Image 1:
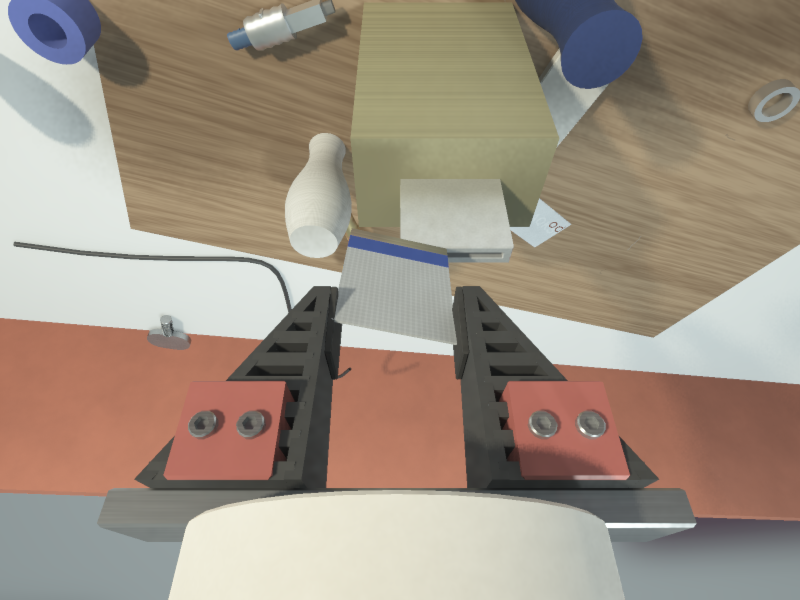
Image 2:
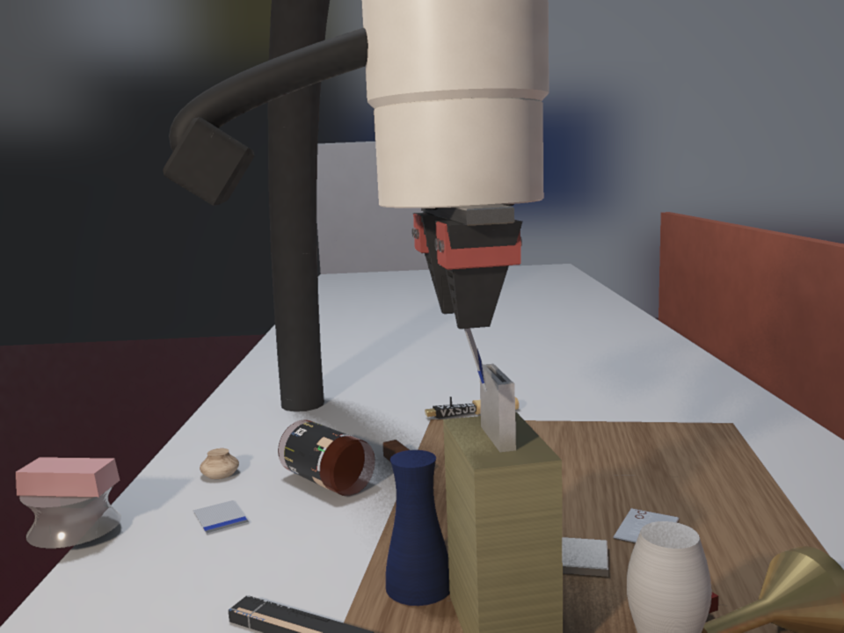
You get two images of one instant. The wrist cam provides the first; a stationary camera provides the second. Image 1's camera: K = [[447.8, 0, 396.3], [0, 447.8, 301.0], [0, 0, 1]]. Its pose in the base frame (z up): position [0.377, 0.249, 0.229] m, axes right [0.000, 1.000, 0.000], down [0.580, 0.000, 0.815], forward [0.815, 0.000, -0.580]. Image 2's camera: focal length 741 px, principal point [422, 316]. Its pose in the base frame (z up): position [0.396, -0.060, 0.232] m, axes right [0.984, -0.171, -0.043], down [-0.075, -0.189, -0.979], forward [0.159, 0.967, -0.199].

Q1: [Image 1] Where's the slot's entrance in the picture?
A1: [456, 255]
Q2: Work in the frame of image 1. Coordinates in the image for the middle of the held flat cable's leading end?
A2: [399, 240]
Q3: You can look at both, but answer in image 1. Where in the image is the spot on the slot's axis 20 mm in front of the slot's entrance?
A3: [461, 307]
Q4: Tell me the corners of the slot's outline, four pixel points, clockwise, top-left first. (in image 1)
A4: [409, 253], [503, 253], [502, 258], [409, 258]
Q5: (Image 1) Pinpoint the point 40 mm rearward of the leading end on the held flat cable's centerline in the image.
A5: [395, 330]
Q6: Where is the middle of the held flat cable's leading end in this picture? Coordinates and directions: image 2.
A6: [484, 379]
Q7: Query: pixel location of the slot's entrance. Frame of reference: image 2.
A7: [496, 373]
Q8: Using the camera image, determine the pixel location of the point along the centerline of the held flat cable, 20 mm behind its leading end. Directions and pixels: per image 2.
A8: [470, 339]
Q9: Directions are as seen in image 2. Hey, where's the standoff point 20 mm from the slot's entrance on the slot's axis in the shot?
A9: [495, 332]
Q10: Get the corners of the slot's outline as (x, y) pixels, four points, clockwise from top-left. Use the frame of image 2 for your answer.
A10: [485, 365], [490, 365], [507, 381], [502, 382]
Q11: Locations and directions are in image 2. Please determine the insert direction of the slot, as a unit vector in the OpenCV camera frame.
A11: [0.04, 0.98, 0.20]
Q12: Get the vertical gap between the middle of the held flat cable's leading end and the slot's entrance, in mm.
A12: 3.0 mm
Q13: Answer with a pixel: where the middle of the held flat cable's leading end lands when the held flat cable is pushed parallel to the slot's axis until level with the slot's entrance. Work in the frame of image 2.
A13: [484, 385]
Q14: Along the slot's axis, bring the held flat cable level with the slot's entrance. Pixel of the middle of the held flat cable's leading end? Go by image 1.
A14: [399, 232]
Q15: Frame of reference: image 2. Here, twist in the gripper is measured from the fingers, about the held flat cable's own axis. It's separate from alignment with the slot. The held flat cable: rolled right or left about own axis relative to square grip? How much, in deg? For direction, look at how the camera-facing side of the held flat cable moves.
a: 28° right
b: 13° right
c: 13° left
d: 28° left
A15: c
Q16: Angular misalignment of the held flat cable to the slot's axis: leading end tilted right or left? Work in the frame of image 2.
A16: right
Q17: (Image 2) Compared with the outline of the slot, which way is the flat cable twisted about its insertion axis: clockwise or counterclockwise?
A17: It's twisted clockwise.
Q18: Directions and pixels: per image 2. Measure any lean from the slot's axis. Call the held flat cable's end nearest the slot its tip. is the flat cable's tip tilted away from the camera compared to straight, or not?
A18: yes
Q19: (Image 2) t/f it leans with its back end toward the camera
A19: true
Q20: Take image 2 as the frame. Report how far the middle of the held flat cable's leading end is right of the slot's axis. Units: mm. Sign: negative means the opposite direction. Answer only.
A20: -5.5
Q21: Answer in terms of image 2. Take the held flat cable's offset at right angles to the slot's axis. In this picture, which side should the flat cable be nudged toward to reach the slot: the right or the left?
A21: It should be nudged toward the right.
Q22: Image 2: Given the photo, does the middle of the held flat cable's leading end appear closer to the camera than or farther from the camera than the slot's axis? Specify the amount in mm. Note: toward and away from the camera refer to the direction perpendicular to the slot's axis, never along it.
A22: closer, 20.0 mm
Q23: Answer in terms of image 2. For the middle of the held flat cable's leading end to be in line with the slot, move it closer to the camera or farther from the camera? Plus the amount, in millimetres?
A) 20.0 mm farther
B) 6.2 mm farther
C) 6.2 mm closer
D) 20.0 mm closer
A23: A
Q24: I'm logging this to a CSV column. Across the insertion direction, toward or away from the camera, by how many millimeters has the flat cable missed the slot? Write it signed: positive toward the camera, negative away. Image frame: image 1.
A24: 12.0
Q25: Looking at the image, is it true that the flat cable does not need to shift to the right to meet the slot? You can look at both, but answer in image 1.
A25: No
